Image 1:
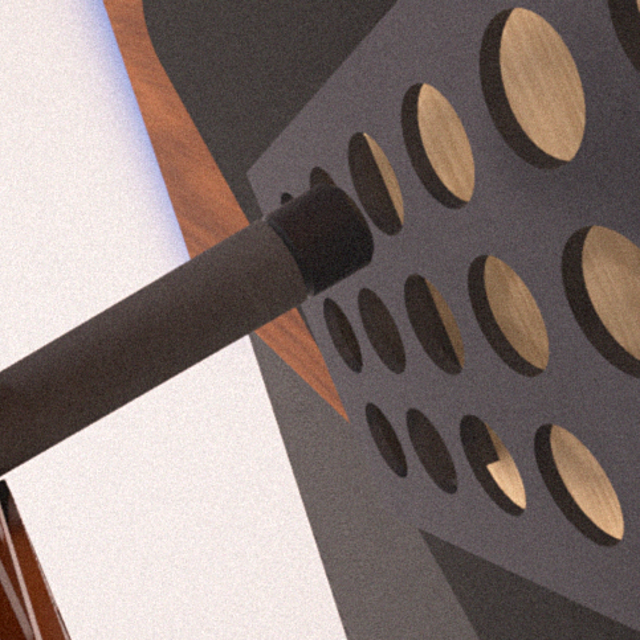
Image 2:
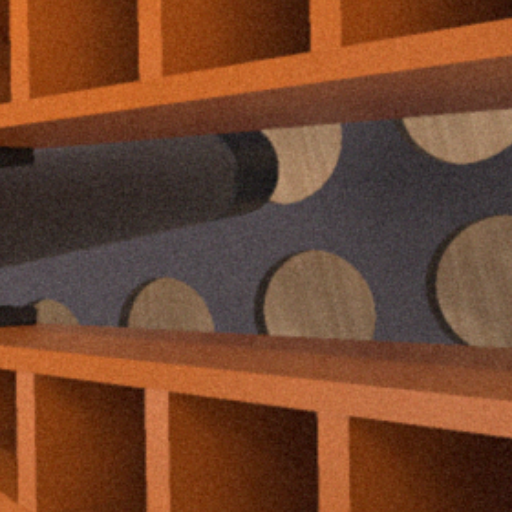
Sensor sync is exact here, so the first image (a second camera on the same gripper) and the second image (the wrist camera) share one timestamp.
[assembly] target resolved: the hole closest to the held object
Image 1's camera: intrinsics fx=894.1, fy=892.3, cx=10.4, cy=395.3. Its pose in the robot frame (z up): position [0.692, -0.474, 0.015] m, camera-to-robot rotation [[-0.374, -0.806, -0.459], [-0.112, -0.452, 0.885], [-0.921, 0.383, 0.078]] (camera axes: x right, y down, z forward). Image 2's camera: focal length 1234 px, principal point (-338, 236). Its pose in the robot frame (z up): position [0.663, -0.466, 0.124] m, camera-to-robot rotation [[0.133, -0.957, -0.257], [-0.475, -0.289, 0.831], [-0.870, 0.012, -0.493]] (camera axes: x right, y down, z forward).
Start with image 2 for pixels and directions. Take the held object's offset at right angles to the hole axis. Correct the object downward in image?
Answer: No

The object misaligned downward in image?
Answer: Yes

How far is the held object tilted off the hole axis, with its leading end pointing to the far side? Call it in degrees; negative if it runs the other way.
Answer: +1

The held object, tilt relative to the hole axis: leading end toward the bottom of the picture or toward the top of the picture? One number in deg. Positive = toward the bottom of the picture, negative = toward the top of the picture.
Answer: -8

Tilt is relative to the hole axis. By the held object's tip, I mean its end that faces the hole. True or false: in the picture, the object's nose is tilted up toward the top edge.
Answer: True

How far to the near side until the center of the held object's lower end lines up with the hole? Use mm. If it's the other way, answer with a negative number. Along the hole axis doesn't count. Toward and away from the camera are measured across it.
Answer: -4.6

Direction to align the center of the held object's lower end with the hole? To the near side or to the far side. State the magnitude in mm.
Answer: Far side, 4.6 mm

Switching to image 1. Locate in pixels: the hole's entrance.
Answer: (435, 147)

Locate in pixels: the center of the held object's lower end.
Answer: (350, 220)

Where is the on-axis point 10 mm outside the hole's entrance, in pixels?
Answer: (366, 176)

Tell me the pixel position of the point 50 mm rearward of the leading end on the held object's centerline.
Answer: (30, 406)

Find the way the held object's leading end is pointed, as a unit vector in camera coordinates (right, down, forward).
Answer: [0.86, -0.50, -0.09]

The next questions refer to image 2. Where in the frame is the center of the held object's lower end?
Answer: (239, 167)

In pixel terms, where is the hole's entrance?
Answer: (280, 141)

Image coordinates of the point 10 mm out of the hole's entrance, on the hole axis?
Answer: (236, 139)

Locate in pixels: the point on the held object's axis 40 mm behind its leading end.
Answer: (31, 206)

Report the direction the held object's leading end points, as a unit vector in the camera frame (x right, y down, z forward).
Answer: [0.85, -0.15, 0.50]

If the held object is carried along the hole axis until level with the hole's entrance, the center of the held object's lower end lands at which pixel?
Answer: (308, 168)

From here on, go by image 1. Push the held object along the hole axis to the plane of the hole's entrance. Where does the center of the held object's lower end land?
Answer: (460, 174)

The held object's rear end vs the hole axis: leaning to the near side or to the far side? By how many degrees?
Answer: 0°

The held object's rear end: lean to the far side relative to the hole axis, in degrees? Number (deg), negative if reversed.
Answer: 0

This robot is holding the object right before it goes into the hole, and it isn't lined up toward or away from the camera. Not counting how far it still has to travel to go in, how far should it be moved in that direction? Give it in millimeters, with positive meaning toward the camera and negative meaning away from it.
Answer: -3.7 mm
